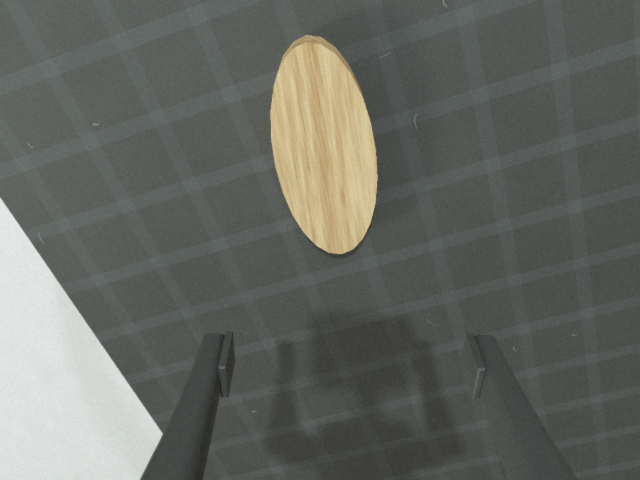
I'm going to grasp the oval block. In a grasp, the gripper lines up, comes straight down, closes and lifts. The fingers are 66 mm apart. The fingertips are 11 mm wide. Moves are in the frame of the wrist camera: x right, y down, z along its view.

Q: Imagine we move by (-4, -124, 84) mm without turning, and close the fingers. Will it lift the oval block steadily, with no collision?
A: No.
